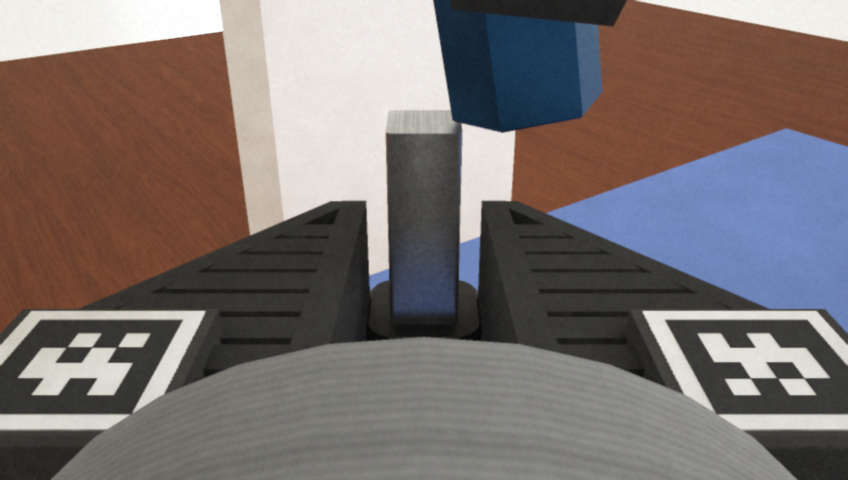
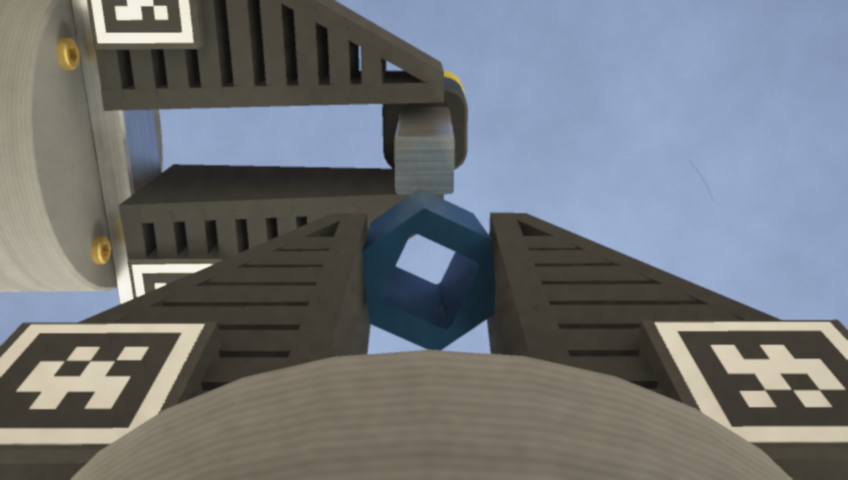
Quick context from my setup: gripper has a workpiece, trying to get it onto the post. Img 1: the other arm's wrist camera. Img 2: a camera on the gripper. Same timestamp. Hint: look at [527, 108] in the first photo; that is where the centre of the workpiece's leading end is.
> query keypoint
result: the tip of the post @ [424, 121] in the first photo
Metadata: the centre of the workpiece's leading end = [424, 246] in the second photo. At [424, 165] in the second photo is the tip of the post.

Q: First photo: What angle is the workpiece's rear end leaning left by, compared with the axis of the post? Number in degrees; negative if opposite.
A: +10.0
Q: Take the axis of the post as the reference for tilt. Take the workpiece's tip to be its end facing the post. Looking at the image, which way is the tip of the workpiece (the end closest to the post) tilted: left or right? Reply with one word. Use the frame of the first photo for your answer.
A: right
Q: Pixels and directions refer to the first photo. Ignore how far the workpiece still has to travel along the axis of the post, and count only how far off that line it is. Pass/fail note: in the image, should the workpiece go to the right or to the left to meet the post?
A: To the left
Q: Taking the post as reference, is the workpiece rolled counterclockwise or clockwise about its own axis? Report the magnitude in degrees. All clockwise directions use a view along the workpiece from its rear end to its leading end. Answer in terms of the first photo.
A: clockwise, 25.7 degrees
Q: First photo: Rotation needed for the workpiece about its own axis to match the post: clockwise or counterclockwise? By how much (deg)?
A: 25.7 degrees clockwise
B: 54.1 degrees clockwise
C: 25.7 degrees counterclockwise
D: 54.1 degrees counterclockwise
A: C
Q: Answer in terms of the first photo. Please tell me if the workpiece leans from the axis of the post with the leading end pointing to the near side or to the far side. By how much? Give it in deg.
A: near side, 1.3 degrees
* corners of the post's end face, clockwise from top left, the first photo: [388, 110], [459, 110], [462, 133], [385, 133]
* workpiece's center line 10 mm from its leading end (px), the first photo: [518, 28]
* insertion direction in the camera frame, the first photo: [0.00, 0.89, 0.46]
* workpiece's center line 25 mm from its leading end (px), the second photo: [430, 281]
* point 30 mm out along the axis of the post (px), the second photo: [423, 225]
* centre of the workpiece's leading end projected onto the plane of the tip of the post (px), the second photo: [424, 242]
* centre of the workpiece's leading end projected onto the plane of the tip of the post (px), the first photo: [526, 121]
